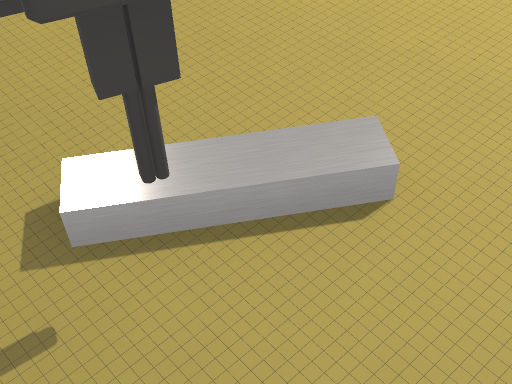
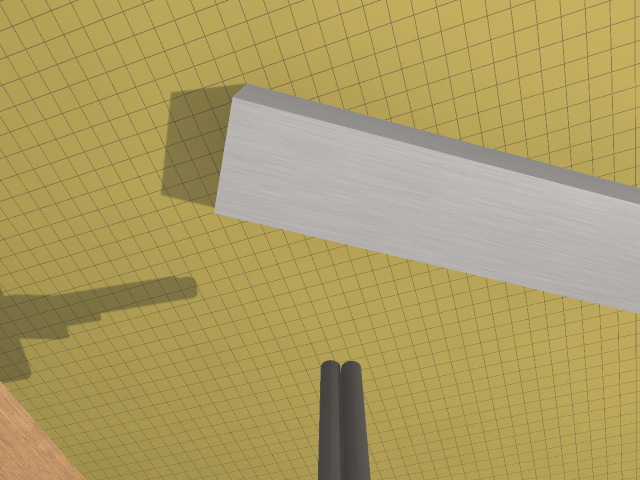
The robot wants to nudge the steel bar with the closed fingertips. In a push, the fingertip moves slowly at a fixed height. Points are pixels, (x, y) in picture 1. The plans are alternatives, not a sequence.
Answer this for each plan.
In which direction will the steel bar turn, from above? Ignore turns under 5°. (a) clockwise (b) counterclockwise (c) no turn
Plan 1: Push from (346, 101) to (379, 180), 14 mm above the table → a
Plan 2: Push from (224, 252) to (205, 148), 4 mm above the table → a
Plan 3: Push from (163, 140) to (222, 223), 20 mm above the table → b
